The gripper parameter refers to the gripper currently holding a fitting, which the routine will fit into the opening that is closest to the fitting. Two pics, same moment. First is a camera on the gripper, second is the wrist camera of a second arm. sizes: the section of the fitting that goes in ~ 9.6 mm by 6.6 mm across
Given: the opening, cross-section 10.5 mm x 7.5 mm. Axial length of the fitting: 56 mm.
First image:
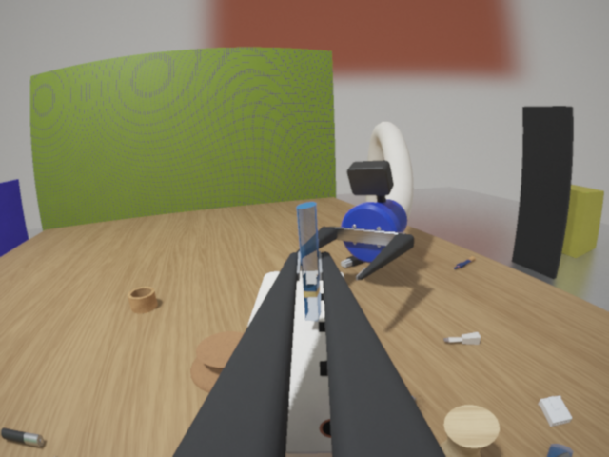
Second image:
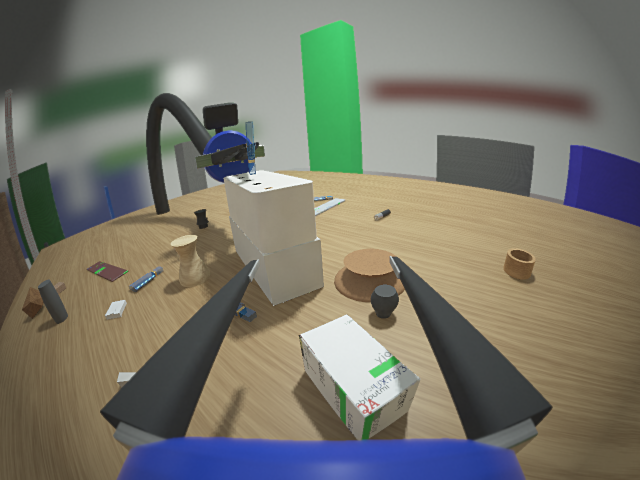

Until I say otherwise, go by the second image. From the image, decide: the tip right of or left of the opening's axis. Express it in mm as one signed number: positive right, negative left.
6
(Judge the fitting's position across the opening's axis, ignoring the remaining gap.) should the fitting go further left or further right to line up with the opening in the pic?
further left
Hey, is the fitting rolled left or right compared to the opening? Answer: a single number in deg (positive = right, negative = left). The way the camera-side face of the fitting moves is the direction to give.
-11
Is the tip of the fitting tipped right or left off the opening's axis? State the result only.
left
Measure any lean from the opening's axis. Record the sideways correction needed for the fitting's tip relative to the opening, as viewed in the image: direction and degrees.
Right, 2°
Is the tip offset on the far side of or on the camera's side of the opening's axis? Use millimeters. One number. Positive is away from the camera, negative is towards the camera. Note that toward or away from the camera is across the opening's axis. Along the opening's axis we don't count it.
1
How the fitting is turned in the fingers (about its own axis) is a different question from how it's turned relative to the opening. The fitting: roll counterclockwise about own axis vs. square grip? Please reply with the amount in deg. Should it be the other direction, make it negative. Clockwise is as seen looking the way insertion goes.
-11
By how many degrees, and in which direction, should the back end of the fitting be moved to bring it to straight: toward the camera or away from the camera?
2°, away from the camera
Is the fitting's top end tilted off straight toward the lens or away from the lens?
Toward the lens, 2 degrees.
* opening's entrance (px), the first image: [325, 326]
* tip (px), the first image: [313, 316]
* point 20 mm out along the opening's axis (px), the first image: [325, 291]
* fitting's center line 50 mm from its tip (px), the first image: [307, 217]
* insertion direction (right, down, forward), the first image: [0.03, 0.97, 0.26]
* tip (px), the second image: [252, 174]
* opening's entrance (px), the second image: [247, 180]
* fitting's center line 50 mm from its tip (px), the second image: [249, 127]
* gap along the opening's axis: 6 mm
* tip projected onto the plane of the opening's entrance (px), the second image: [253, 179]
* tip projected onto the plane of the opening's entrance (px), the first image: [313, 326]
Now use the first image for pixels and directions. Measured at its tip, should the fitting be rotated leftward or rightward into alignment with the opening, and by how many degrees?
Leftward, 2°
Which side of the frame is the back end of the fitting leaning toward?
Left
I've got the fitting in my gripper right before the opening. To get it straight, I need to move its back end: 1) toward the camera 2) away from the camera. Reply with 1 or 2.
1
